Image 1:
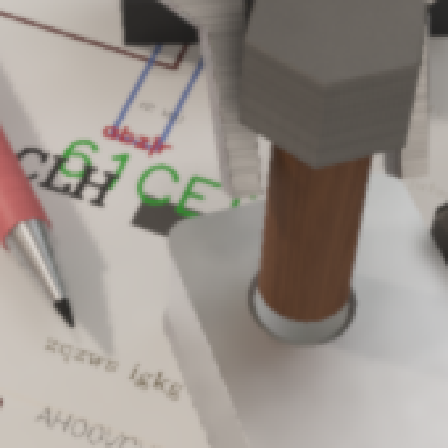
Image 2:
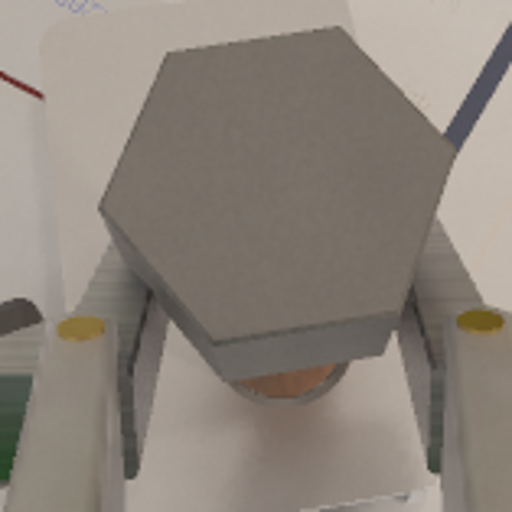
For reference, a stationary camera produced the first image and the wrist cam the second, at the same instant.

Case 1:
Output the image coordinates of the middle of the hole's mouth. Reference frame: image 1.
(302, 300)
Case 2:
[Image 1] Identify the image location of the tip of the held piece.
(303, 292)
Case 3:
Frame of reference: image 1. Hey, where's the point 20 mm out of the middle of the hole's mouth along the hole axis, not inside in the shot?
(312, 248)
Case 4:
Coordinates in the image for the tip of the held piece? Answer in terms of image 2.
(280, 338)
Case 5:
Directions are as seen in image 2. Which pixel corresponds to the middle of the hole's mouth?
(282, 337)
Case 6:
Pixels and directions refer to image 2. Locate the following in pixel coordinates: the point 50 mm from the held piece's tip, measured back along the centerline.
(279, 254)
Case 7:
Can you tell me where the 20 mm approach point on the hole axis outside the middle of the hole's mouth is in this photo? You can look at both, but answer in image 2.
(281, 295)
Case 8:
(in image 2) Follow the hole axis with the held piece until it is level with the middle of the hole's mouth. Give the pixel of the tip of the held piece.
(280, 341)
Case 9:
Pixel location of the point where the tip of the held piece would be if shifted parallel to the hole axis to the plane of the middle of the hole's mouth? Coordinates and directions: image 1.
(302, 296)
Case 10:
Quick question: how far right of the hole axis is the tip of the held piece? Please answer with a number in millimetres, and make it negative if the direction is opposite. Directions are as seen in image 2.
-0.2
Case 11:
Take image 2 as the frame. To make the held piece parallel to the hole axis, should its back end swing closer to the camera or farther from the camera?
farther
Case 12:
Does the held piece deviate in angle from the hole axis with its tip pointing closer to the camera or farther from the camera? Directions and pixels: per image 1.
closer
